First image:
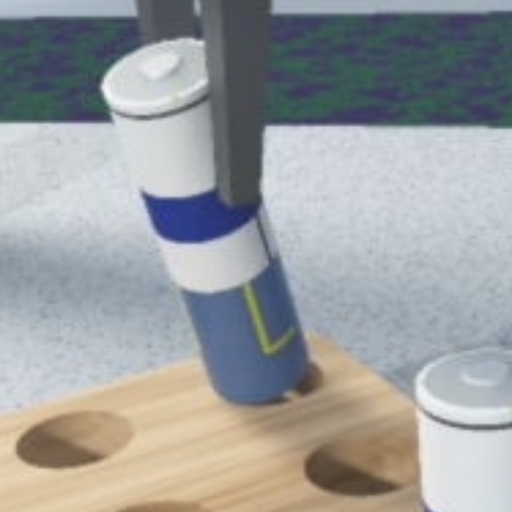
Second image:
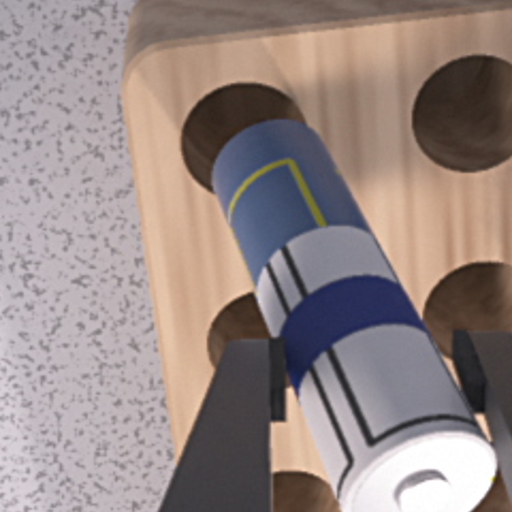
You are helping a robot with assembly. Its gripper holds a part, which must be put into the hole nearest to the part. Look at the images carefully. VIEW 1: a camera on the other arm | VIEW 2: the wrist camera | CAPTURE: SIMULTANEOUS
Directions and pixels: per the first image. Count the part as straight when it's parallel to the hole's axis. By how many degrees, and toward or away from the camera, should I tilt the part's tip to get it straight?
15 degrees, toward the camera.
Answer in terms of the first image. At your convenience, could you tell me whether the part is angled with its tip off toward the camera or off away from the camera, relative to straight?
Away
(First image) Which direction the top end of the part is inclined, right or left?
It is inclined to the left.
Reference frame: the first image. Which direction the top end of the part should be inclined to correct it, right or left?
It should be inclined to the right.
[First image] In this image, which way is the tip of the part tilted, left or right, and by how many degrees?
Right, 9 degrees
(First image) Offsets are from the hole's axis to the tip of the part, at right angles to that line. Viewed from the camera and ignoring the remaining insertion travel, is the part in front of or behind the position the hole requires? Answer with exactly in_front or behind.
in_front
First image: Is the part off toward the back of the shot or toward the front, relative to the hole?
Toward the front
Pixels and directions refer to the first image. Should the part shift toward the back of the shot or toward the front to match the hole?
Toward the back
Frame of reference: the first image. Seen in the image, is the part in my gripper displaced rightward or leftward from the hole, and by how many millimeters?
Leftward, 1.6 mm
